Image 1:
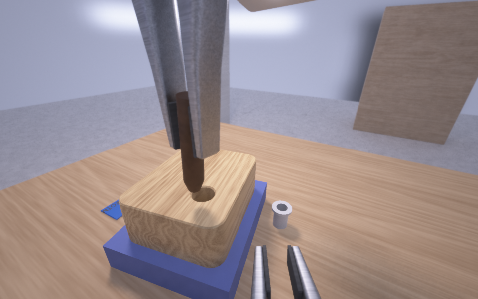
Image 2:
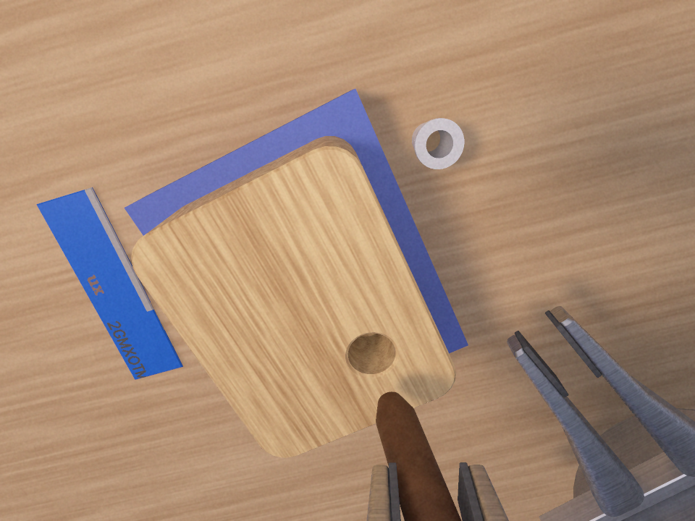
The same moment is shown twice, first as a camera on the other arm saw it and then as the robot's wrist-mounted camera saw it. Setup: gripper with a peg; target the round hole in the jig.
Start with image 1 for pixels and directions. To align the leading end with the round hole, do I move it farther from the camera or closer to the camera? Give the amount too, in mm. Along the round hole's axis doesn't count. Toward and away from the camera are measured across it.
farther, 8 mm

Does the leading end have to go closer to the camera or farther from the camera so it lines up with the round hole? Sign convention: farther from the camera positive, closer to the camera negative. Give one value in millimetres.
8

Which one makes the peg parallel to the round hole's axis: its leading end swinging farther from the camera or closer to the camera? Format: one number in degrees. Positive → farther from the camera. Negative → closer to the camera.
-7

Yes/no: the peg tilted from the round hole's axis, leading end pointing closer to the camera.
no

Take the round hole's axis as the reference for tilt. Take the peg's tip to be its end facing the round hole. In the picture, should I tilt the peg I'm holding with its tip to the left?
No

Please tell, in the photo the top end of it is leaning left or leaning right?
right
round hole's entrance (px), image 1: (203, 193)
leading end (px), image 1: (194, 188)
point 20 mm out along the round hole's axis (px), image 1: (200, 165)
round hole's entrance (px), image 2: (372, 355)
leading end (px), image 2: (389, 401)
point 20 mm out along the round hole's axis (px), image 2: (379, 399)
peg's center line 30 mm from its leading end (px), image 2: (422, 494)
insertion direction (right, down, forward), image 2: [-0.04, -0.36, 0.93]
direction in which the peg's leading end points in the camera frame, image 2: [-0.15, -0.38, 0.91]
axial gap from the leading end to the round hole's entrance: 11 mm
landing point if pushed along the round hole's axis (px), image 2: (385, 378)
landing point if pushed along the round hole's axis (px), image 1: (195, 203)

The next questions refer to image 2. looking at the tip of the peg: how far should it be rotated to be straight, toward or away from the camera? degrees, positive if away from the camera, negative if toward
+3°

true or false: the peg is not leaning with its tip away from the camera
true
